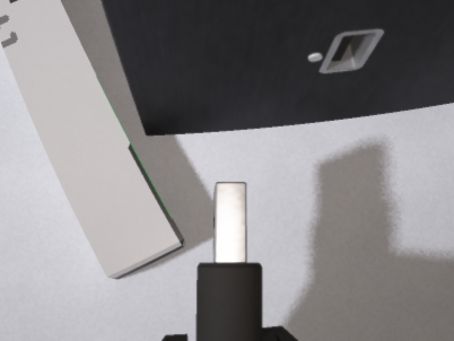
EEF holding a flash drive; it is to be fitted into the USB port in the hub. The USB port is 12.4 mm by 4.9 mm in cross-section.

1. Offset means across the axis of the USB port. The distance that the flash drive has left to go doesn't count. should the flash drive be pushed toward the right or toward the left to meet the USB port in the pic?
toward the right
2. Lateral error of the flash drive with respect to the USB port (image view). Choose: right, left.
Left
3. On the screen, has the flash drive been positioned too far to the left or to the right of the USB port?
It has been positioned too far to the left.
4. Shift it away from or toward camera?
Toward
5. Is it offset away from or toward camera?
Away
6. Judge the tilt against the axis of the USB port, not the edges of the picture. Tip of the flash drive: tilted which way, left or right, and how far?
5° to the right
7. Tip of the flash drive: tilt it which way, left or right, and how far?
5° to the left
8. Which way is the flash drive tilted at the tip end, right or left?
Right
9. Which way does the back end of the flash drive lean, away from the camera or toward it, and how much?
Away from the camera, 2 degrees.
